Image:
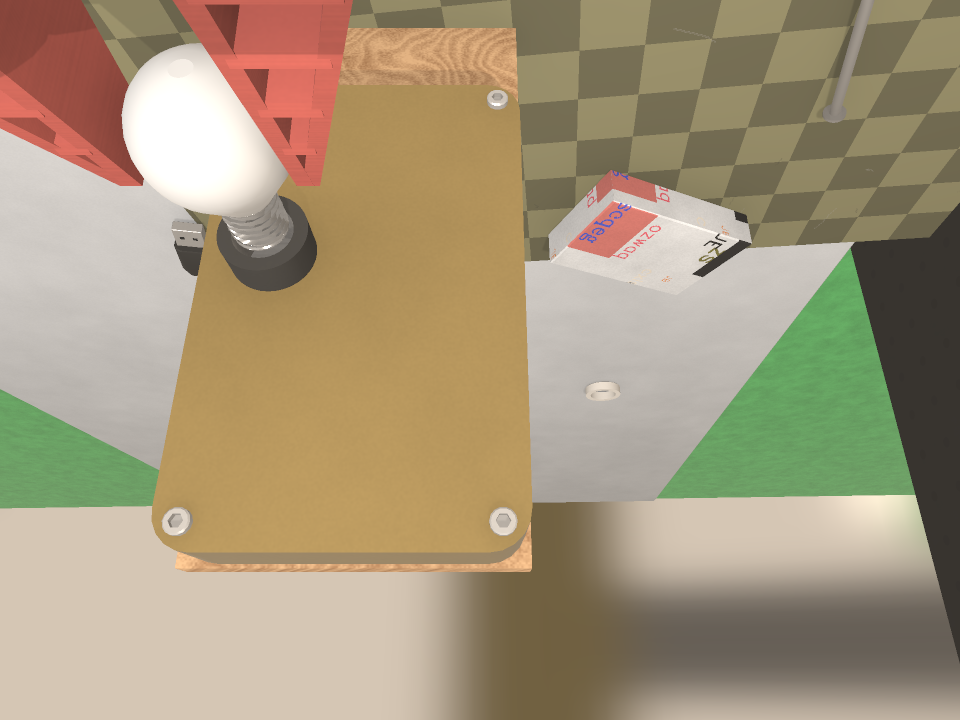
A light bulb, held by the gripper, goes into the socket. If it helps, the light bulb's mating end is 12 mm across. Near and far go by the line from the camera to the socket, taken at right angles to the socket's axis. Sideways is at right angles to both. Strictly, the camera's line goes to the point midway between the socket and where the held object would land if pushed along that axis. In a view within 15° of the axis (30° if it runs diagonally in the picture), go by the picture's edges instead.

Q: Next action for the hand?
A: It's lined up and straight, so push it straight in.
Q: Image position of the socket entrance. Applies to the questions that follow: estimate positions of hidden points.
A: (262, 231)
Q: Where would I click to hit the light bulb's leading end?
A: (261, 228)
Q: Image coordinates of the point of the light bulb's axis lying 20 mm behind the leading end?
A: (228, 163)
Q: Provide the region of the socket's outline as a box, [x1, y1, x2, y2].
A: [231, 206, 293, 257]
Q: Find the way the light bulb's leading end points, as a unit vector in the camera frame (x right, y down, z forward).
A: [0.00, 0.41, 0.91]
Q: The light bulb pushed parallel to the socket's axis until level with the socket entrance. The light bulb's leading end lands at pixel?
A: (263, 232)
